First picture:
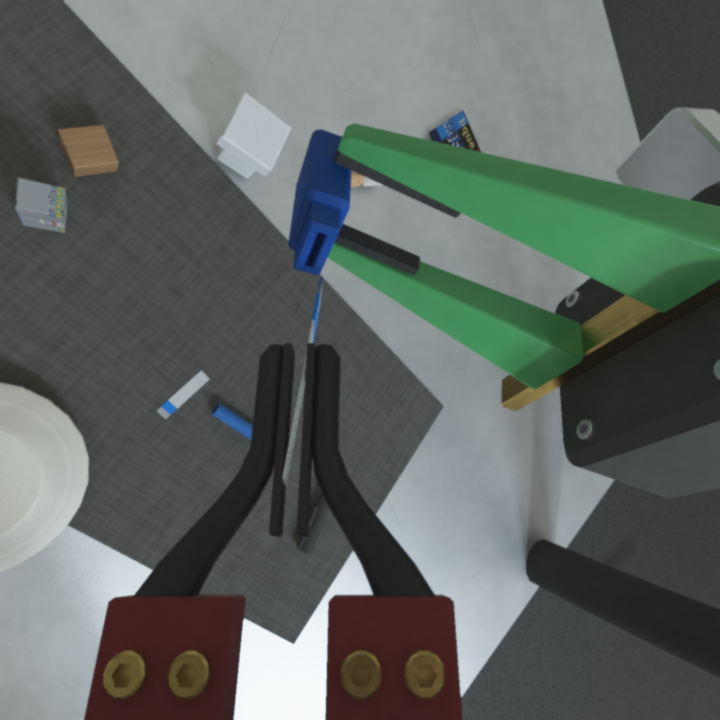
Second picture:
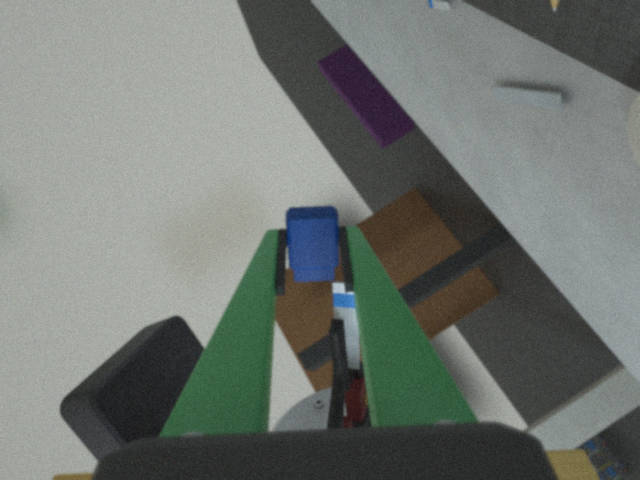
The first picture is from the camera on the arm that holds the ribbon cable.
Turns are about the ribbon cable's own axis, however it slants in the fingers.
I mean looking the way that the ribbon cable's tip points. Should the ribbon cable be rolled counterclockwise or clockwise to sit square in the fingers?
counterclockwise
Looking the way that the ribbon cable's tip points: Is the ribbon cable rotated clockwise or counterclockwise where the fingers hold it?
clockwise
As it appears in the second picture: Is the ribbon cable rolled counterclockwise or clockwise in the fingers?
counterclockwise
